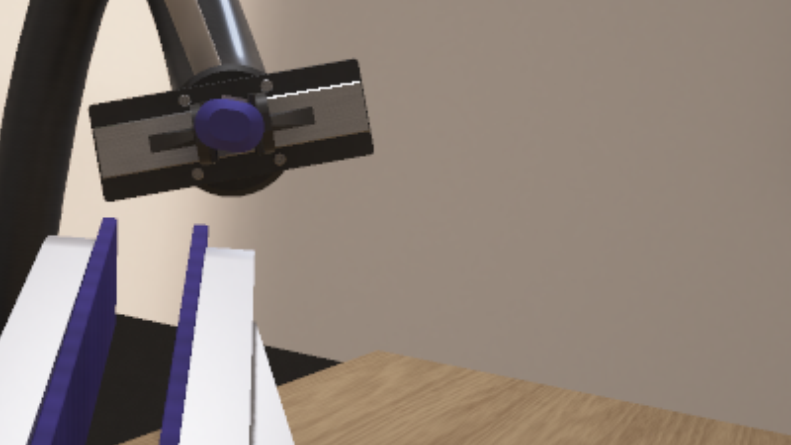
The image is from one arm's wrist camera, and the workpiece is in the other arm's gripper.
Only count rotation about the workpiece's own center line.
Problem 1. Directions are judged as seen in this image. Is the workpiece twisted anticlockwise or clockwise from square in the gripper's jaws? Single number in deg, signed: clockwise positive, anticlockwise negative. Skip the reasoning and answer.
20
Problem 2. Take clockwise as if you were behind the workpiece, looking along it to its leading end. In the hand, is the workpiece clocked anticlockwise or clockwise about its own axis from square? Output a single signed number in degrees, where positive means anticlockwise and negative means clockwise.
20
